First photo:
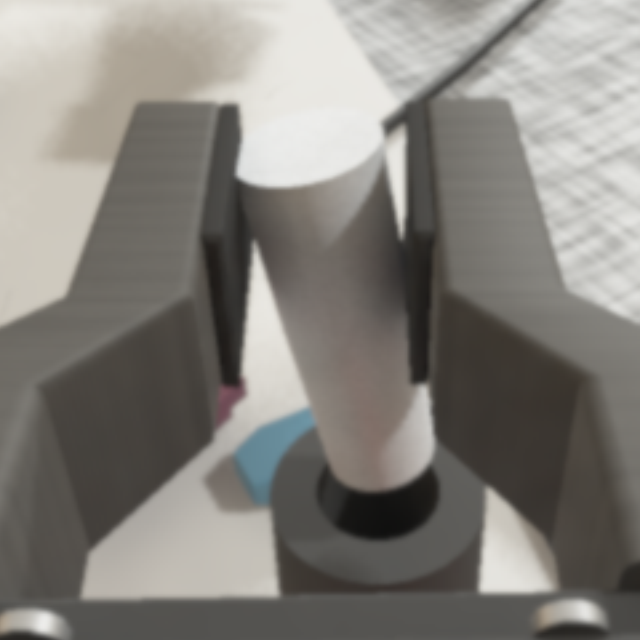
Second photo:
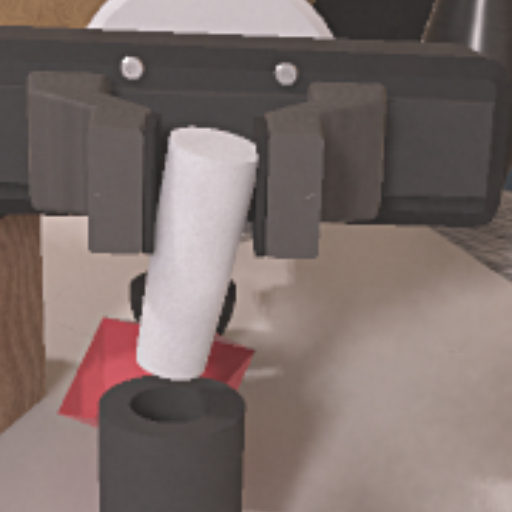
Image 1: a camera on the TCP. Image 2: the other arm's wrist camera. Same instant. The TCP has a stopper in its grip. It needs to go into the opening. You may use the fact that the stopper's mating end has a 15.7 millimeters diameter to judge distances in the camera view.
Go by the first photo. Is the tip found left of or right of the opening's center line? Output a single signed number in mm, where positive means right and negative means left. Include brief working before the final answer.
Tip at (381, 450), opening at (378, 489)
Gap along the axis ≈ 8.7 mm
Pushed straight in, it lands at (381, 495)
Its miss has a component of 3.5 px right
Scale that way ≈ 7.56 px/mm
Offset = 3.5 / 7.56 = 0.5 mm
=> +0.5
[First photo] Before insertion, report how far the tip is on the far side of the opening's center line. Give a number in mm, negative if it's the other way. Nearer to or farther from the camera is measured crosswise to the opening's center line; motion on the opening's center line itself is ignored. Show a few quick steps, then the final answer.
The first photo: tip at (381, 450), opening at (378, 489)
The second photo: tip at (170, 361), opening at (172, 404)
Let g be the gap along the axis, d the offset away from the first photo's camera, and s the offset to the right in the first photo
s ≈ 0.5 mm
In the first photo it looks 4.8 mm out along the axis: 0.63 g + 0.77 d = 4.8
In the second photo it looks 8.2 mm out along the axis: 0.9 g - 0.44 d + 0.02 s = 8.2
Solving: g = 8.7 mm, d = -0.9 mm
=> -0.9
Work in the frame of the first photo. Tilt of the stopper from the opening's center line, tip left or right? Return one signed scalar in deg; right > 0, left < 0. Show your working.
Tip at (381, 450)
30 mm back along its center line: (334, 259)
If it were straight, that would be at (380, 268)
The difference has a component of 46.5 px left
At about 8.85 px/mm, that's 46.5 / 8.85 = 5.3 mm
Its upper end leans asin(5.3 / 30) = 10° that way, so its tip points right
=> +10
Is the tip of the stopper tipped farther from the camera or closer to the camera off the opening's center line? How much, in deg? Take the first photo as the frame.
Closer, 5°
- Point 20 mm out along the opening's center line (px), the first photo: (377, 381)
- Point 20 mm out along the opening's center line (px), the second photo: (173, 309)
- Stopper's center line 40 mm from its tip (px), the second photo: (210, 170)
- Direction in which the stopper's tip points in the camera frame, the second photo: [-0.23, 0.87, 0.44]
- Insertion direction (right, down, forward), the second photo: [-0.05, 0.92, 0.39]
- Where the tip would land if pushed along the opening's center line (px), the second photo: (170, 401)
